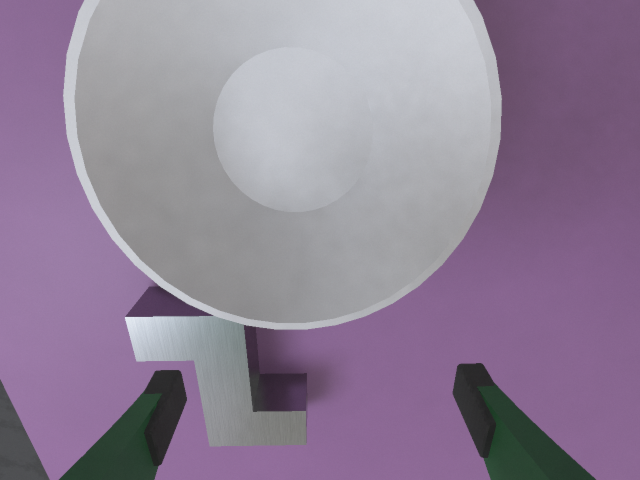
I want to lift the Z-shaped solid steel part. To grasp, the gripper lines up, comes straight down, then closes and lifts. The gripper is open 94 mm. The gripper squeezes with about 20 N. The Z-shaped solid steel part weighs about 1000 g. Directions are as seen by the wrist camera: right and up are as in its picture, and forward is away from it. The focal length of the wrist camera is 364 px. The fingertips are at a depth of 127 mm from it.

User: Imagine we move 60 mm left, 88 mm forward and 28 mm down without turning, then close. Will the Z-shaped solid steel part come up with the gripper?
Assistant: Yes

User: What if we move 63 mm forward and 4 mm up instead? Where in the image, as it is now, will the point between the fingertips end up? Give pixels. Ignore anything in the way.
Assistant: (319, 327)

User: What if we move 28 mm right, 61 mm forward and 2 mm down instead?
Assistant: (374, 340)
